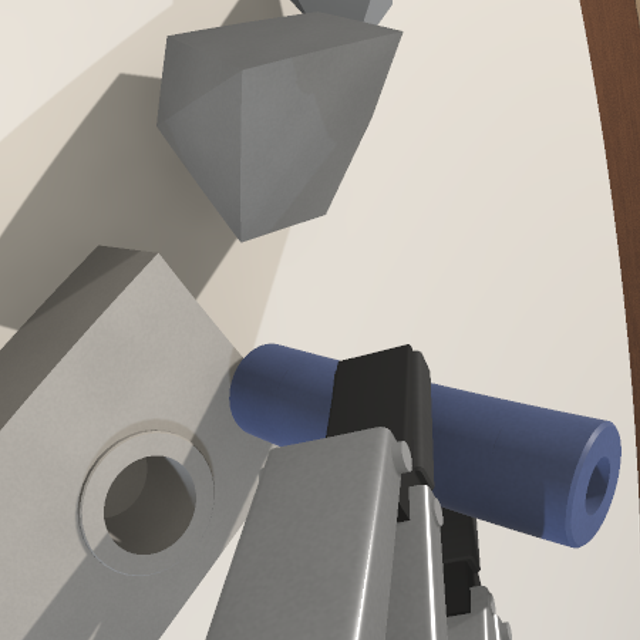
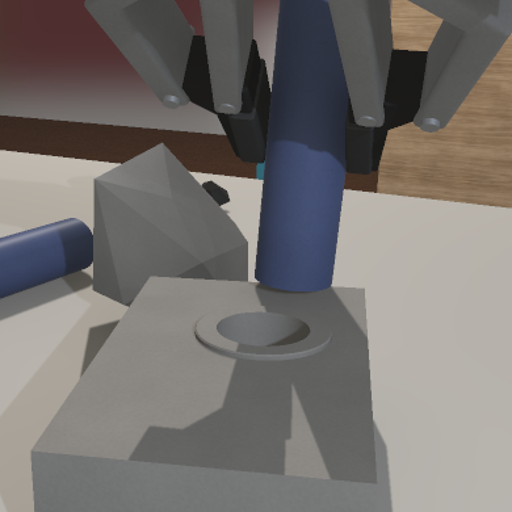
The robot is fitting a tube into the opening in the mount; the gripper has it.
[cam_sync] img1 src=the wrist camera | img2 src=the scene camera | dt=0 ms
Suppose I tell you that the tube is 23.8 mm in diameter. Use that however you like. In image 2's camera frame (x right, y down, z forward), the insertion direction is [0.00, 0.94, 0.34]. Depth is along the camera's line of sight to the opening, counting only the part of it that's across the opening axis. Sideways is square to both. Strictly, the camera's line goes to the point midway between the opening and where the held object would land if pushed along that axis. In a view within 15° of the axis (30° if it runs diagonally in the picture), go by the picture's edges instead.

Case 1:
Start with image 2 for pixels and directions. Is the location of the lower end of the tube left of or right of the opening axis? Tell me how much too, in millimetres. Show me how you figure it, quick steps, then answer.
Tip at (293, 279), opening at (263, 328)
Gap along the axis ≈ 0.8 mm
Pushed straight in, it lands at (292, 281)
Its miss has a component of 27.6 px right
Scale that way ≈ 3.52 px/mm
Offset = 27.6 / 3.52 = 7.8 mm
Final answer: right, 7.8 mm

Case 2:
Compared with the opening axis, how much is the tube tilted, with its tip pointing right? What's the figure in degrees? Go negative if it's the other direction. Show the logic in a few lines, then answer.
Tip at (293, 279)
50 mm back along its center line: (310, 114)
If it were straight, that would be at (300, 114)
The difference has a component of 10.1 px right
At about 3.51 px/mm, that's 10.1 / 3.51 = 2.9 mm
Its tail end leans asin(2.9 / 50) = 3° that way, so its tip points left
Final answer: -3

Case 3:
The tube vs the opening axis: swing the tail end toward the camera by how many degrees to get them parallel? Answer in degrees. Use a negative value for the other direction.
1

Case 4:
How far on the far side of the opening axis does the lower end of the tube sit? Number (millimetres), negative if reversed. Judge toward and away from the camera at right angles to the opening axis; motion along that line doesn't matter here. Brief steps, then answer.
Image 2: tip at (293, 279), opening at (263, 328)
Image 1: tip at (266, 390), opening at (151, 506)
Let g be the gap along the axis, d the offset away from image 2's camera, and s the offset to the right in image 2
s ≈ 7.9 mm
In image 2 it looks 15.5 mm out along the axis: 0.93 g + 0.36 d - 0.01 s = 15.5
In image 1 it looks -40.2 mm across the axis (down is positive): -1.0 d + 0.02 s = -40.2
Solving: g = 1.1 mm, d = 40.4 mm
Final answer: 40.4

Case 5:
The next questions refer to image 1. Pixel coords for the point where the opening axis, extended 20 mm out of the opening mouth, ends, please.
(199, 538)

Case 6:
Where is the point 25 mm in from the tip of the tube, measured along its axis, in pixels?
(339, 414)

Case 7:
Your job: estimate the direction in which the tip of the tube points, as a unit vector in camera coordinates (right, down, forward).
[-0.79, -0.06, 0.61]

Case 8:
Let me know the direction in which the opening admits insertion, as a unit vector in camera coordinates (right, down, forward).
[-0.76, -0.03, 0.65]

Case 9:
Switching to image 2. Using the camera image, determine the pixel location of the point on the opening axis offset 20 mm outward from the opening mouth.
(265, 255)

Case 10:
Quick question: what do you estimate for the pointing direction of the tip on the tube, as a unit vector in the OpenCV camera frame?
[-0.06, 0.94, 0.33]

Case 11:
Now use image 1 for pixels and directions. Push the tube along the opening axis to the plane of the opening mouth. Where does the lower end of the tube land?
(264, 389)
